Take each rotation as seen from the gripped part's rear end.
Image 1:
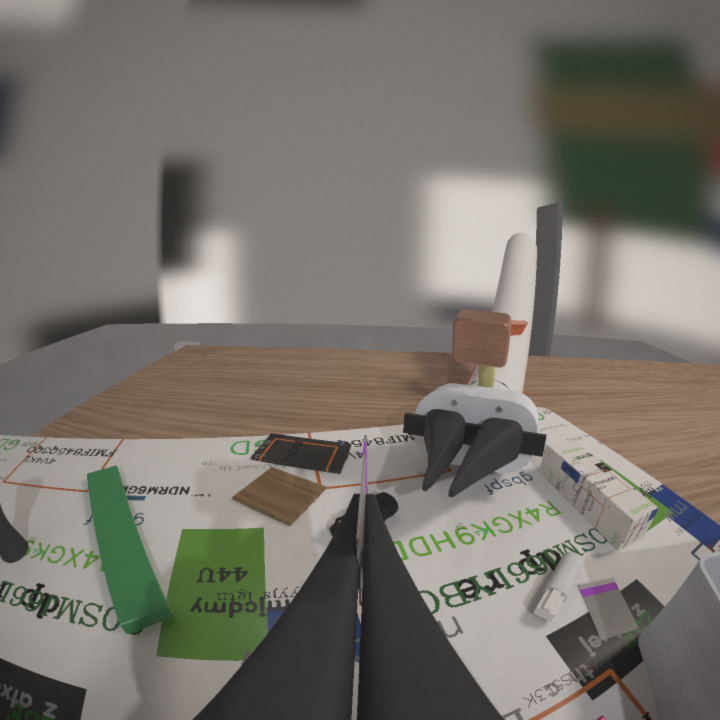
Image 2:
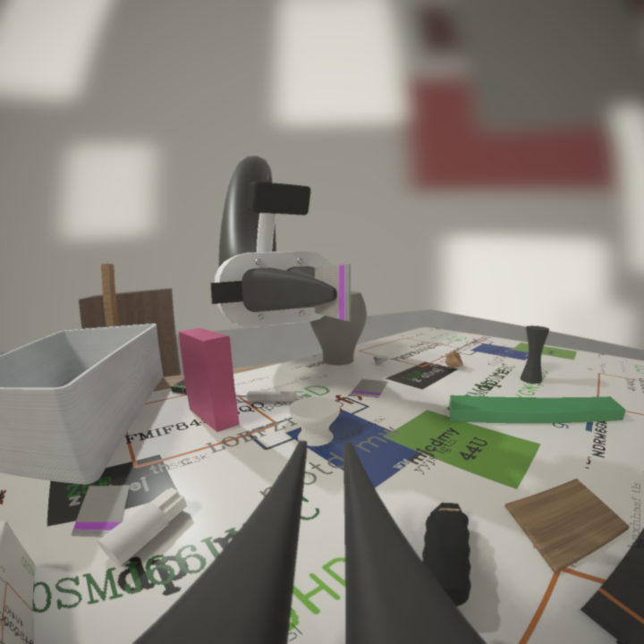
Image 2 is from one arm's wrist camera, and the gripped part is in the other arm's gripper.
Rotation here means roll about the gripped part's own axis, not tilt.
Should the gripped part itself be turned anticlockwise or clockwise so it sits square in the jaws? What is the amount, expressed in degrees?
2.5° clockwise
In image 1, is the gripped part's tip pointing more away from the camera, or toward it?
Away
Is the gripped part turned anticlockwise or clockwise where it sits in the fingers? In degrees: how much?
2.5° anticlockwise
